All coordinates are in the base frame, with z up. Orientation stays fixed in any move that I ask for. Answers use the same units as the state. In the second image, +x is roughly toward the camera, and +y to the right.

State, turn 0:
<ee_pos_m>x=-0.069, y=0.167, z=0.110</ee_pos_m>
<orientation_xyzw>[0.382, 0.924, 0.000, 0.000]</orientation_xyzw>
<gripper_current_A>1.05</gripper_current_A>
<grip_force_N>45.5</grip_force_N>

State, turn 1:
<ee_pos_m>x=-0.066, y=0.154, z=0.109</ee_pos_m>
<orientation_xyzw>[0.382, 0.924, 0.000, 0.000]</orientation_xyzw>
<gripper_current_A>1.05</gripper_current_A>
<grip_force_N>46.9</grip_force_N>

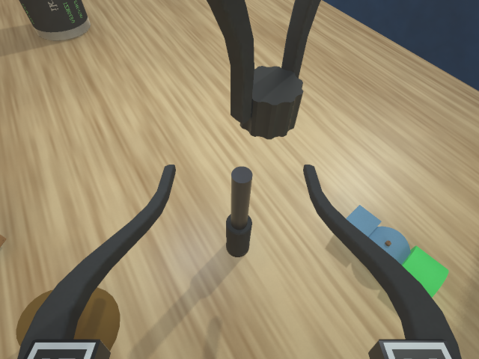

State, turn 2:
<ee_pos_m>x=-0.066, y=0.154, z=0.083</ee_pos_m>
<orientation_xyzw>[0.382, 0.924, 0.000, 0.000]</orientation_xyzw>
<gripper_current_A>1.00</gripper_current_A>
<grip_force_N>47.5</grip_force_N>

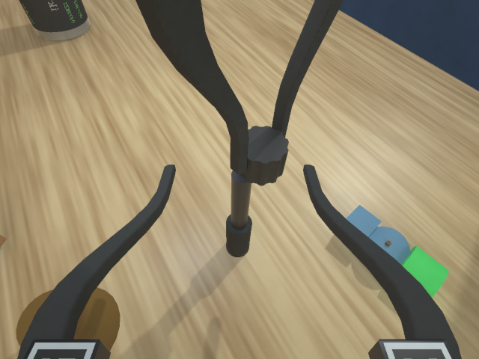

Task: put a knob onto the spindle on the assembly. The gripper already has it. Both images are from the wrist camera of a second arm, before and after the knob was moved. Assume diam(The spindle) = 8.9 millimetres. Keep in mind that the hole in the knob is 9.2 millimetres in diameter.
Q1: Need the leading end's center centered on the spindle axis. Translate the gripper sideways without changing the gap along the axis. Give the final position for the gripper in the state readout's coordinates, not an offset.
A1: x=-0.063, y=0.146, z=0.083
